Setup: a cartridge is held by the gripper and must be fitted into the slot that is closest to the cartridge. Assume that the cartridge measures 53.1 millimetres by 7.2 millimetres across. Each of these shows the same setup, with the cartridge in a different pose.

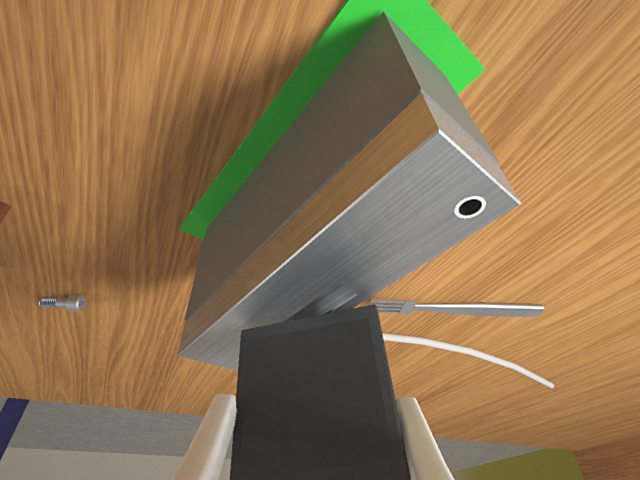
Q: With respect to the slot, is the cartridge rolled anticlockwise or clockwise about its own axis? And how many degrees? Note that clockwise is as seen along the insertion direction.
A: 36 degrees clockwise

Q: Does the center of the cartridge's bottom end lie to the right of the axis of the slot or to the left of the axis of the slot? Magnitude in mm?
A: 2.5 mm right

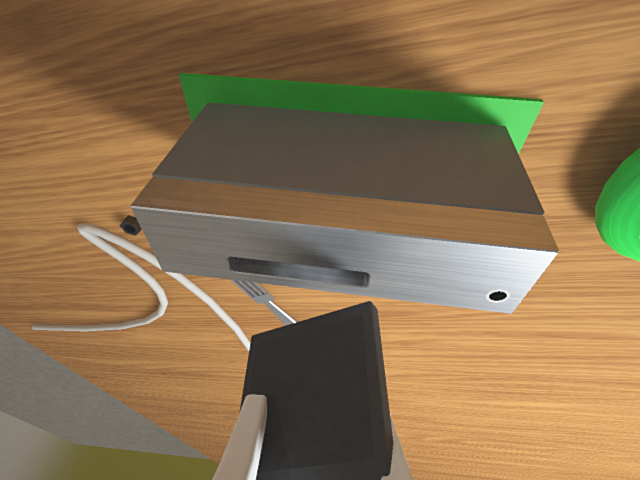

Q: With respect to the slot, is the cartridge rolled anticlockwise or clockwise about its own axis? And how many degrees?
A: 30 degrees anticlockwise

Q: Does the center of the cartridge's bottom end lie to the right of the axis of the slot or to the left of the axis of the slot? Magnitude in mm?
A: 8.9 mm right
